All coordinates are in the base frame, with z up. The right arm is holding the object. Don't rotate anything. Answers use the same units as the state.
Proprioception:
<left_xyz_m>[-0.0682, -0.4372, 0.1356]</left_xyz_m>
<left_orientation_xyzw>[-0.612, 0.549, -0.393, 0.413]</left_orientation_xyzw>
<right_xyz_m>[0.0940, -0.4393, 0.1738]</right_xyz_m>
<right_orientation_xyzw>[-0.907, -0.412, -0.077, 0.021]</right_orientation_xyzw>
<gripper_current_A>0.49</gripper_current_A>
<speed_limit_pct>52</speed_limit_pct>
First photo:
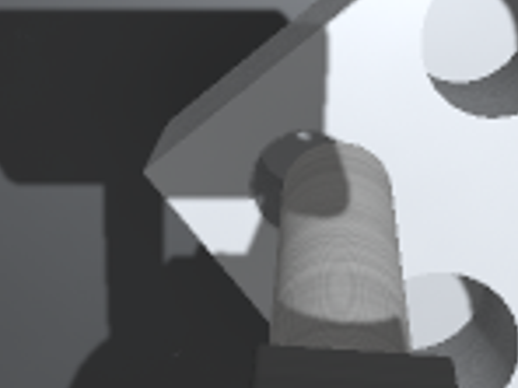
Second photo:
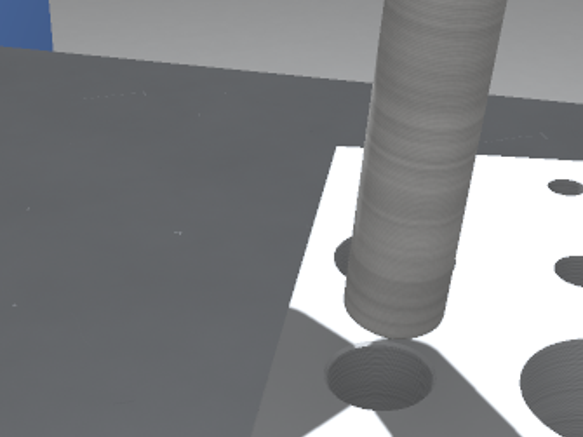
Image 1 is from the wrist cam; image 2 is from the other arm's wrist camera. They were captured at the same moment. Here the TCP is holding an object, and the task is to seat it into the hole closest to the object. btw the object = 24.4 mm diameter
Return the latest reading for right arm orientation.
[-0.907, -0.412, -0.077, 0.021]

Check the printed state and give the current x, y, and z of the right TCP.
[0.0940, -0.4393, 0.1738]
